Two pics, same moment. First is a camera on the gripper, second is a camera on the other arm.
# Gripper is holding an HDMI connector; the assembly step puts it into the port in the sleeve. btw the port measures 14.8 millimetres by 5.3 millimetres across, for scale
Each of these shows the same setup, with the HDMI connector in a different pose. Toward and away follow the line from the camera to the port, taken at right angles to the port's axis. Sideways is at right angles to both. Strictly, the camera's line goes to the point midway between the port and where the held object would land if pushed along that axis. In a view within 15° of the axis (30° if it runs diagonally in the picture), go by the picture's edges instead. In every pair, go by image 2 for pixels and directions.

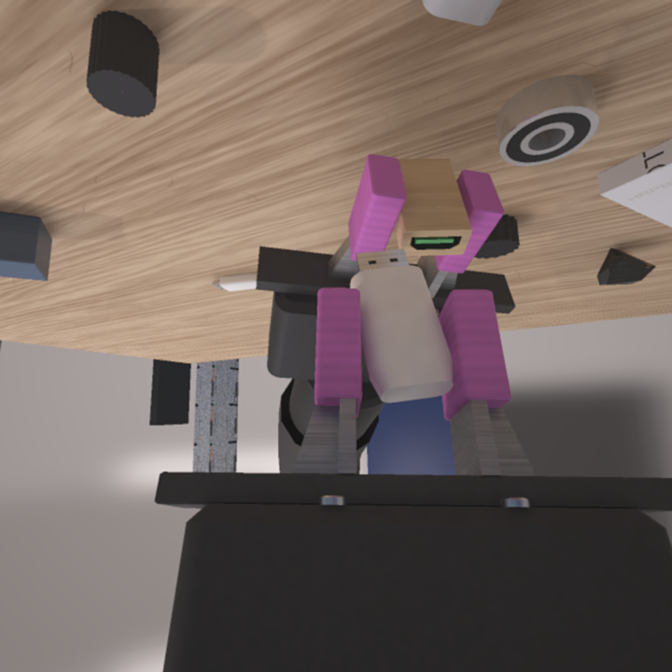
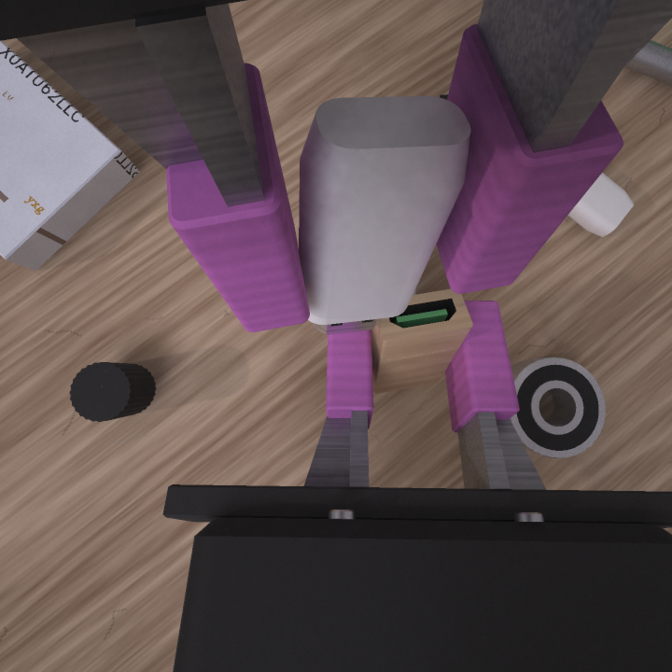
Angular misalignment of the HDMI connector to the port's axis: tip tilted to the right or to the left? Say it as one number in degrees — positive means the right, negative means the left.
-5.5
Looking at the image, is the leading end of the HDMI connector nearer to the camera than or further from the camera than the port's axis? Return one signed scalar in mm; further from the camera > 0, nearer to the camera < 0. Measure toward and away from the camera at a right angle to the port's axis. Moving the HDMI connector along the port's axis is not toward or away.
-7.6
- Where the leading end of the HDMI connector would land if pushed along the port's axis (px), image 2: [347, 330]

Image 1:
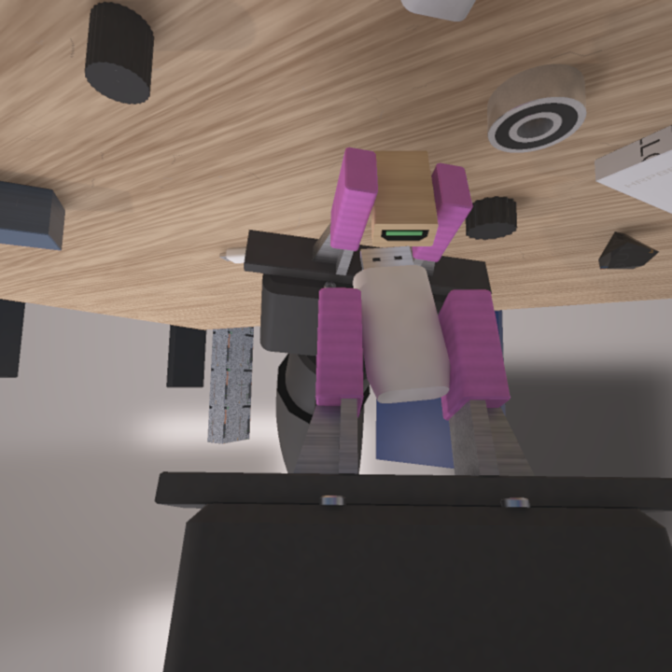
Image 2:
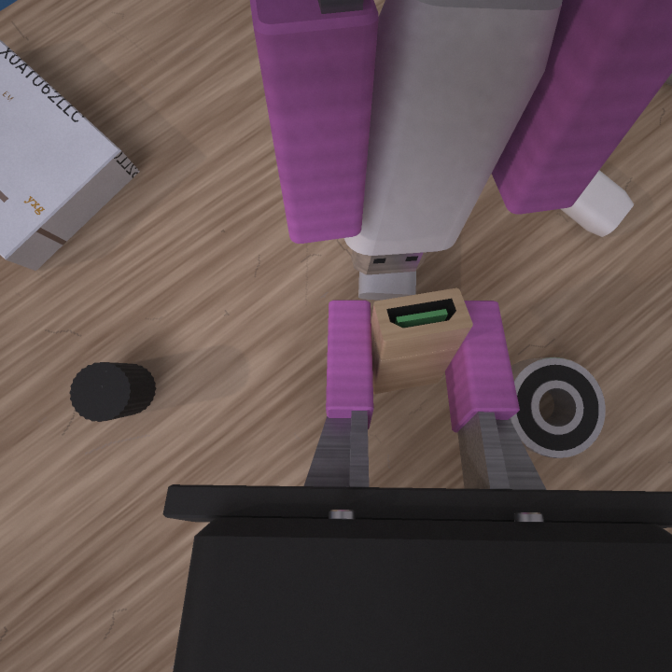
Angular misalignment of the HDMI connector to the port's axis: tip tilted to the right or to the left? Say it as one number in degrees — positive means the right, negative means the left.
-5.5
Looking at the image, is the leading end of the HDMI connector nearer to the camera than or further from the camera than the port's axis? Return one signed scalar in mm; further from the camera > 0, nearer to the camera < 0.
1.8
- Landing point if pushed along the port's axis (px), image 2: [382, 297]

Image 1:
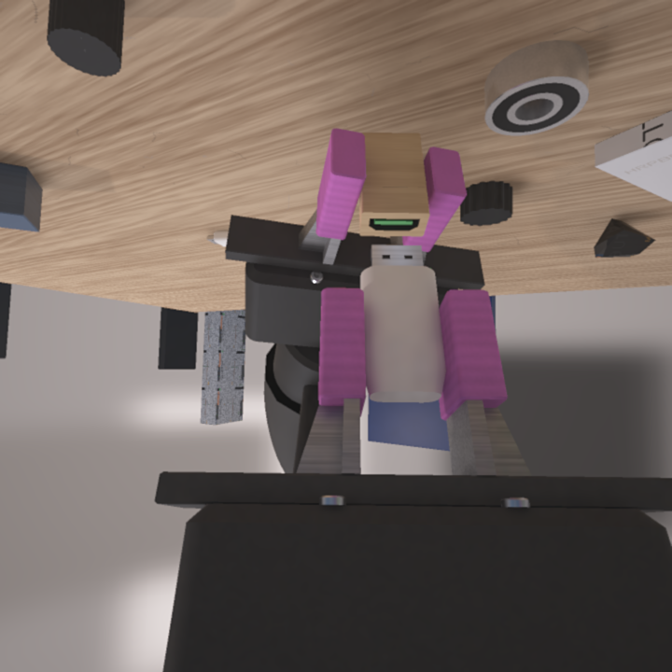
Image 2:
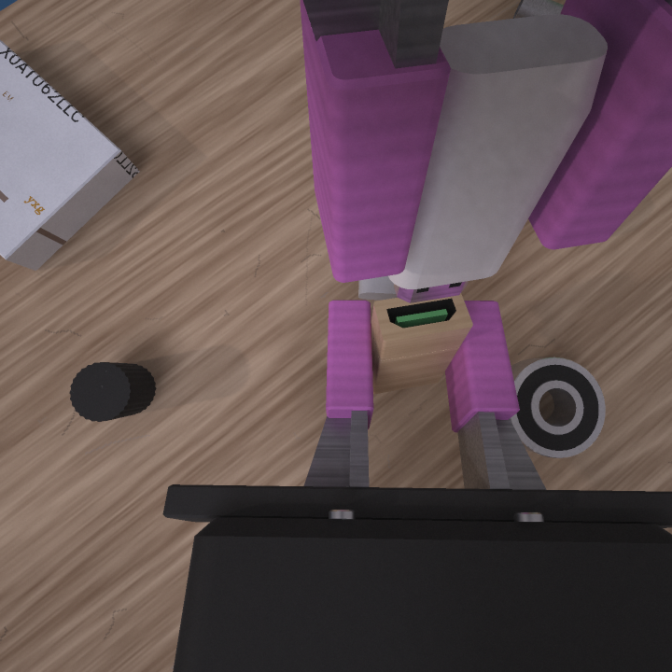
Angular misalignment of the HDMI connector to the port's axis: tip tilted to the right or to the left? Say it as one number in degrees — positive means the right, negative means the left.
0.0
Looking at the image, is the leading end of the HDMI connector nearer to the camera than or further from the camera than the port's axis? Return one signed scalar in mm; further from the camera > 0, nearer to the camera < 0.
0.0
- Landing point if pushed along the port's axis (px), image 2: [422, 313]

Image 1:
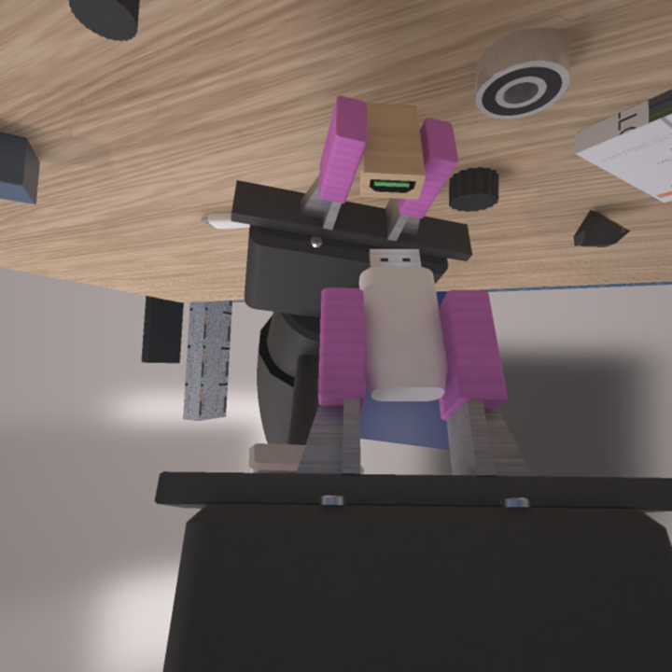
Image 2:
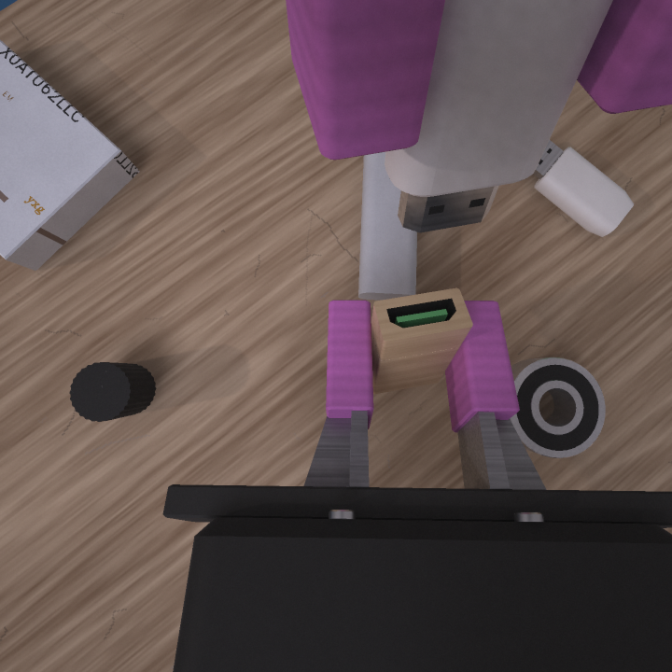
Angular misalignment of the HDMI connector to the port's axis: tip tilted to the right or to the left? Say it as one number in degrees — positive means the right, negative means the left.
2.1
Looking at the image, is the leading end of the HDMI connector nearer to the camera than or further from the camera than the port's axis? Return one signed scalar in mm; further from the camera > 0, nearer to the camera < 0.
0.3
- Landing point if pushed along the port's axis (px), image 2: [415, 310]

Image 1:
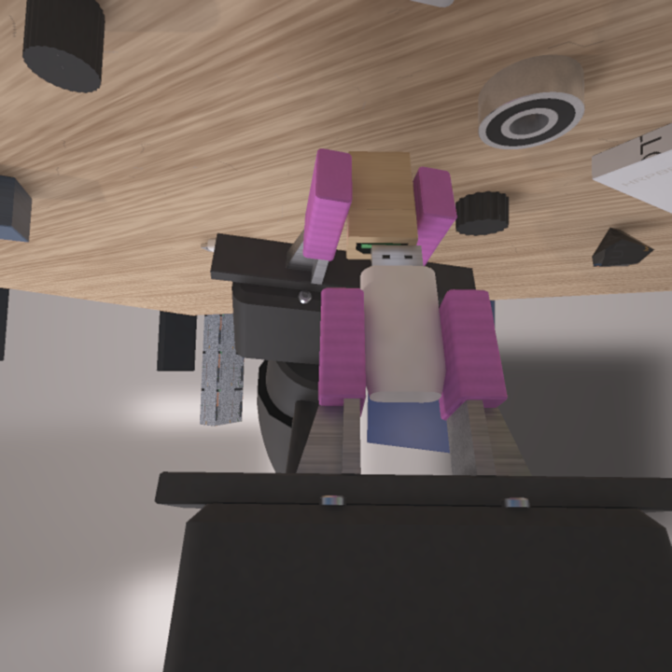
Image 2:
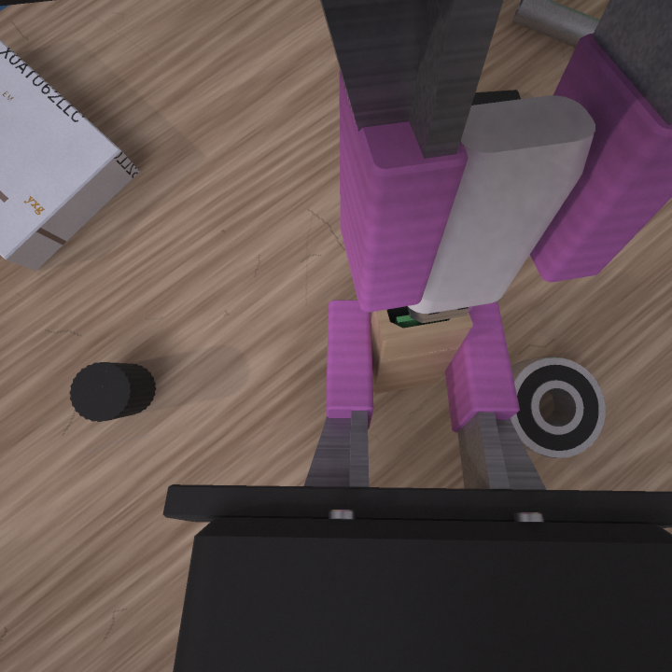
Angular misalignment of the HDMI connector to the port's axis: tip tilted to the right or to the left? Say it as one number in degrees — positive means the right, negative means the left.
0.0
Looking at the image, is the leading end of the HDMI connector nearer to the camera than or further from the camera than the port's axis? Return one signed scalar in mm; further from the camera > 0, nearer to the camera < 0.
2.1
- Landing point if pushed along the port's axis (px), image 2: [440, 311]
